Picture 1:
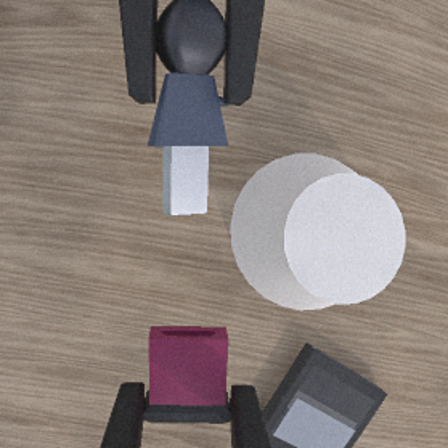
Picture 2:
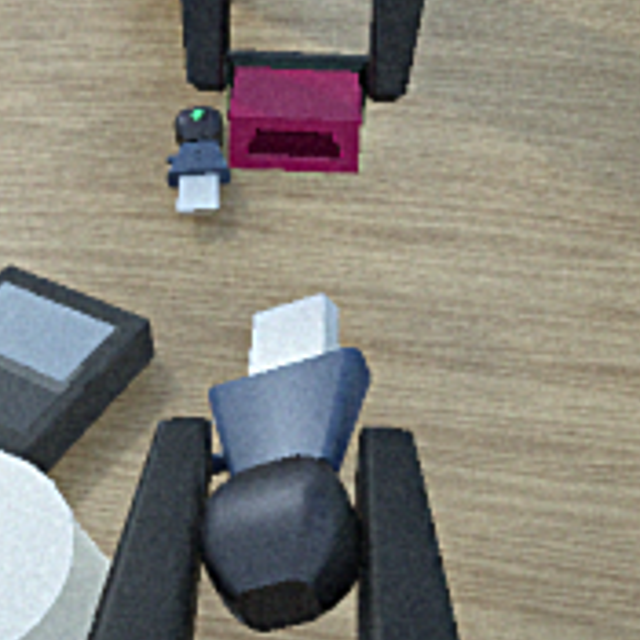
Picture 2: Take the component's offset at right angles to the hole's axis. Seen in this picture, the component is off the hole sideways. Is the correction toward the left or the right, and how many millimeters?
Toward the left, 1 mm
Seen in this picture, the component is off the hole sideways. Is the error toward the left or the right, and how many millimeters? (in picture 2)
Toward the right, 1 mm
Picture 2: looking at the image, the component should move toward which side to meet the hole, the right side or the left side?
the left side
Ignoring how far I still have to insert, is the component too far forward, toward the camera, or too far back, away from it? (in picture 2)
It's too far back.
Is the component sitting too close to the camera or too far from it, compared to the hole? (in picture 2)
Too far
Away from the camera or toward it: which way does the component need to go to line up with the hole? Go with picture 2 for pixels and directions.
toward
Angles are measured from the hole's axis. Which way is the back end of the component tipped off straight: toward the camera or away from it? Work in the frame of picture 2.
The back end is tipped toward the camera.
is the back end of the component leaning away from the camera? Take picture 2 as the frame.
no
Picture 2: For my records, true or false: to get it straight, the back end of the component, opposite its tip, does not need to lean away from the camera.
False
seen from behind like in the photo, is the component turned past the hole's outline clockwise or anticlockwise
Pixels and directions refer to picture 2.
anticlockwise
